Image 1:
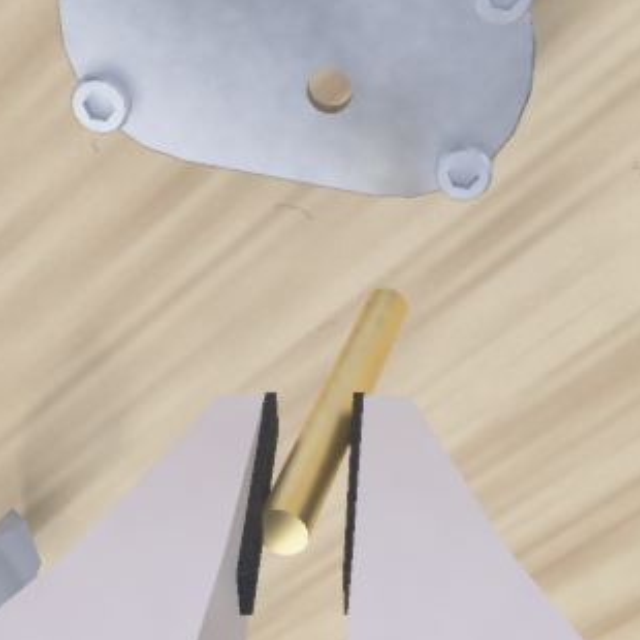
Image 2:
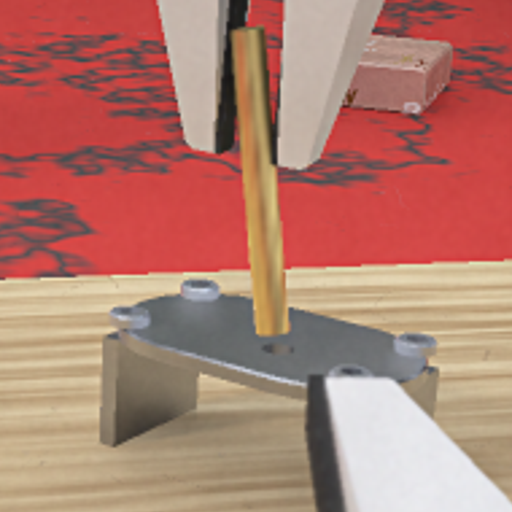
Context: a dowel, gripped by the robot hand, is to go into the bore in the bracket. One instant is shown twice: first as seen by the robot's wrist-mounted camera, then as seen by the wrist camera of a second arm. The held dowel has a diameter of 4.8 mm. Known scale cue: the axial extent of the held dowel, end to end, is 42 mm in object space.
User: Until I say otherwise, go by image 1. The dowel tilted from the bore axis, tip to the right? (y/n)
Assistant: yes
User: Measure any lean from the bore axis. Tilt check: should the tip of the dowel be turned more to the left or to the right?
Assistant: left
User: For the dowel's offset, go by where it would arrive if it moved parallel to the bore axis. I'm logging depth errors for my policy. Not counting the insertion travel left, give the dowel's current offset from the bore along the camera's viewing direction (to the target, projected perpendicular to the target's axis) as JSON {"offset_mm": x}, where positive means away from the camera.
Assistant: {"offset_mm": 19.6}
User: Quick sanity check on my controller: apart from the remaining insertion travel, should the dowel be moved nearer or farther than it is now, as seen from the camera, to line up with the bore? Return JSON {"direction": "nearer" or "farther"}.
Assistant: {"direction": "nearer"}
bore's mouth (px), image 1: x=329, y=91
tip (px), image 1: x=386, y=307
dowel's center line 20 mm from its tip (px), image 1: x=343, y=399
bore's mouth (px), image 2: x=278, y=349
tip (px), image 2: x=272, y=331
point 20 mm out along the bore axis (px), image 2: x=288, y=223
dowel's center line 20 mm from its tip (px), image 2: x=261, y=191
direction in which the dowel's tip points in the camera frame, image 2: [0.10, 0.94, 0.31]
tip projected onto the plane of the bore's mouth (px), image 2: x=267, y=398
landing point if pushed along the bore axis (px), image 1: x=390, y=266
